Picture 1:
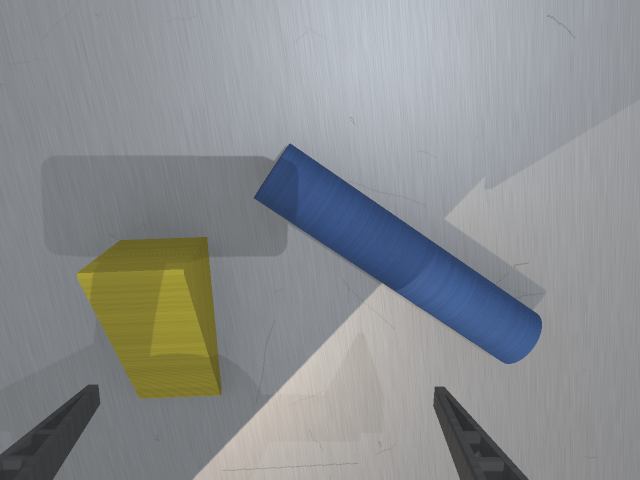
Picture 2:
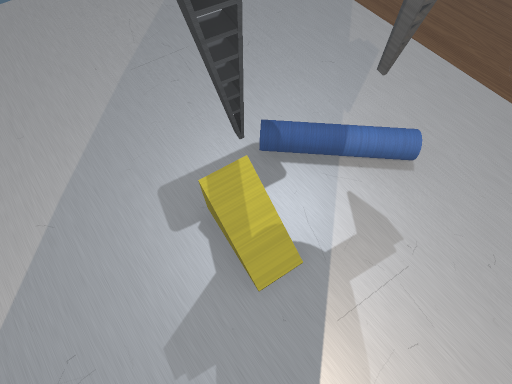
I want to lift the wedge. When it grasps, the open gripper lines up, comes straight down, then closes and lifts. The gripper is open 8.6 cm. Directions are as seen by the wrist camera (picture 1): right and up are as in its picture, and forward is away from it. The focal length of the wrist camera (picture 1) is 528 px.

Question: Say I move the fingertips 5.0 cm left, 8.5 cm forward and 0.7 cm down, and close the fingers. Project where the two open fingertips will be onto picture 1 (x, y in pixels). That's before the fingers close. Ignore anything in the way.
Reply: (65, 350) and (271, 352)

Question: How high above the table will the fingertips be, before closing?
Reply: 1.0 cm

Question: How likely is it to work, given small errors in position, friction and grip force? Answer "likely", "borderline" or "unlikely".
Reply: likely
